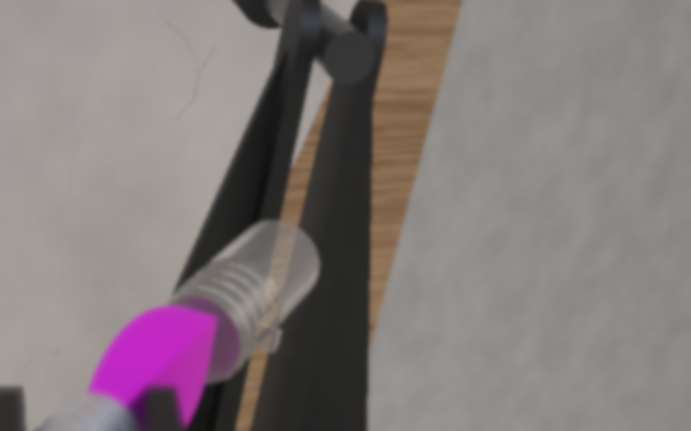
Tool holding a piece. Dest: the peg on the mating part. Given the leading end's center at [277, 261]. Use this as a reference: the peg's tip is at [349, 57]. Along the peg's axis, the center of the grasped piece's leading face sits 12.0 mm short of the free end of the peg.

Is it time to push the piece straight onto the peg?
Not yet. Tilt the piece's tail end 27° to the right, pivoting on its leading end. Shift the piece 9.0 mm to the right and 23.3 mm toward the top of the picture. Then slide it straight on.
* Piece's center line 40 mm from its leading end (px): [152, 383]
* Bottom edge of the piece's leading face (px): [273, 302]
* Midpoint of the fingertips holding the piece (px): [84, 429]
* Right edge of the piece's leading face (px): [319, 268]
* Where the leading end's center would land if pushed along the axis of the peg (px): [264, 232]
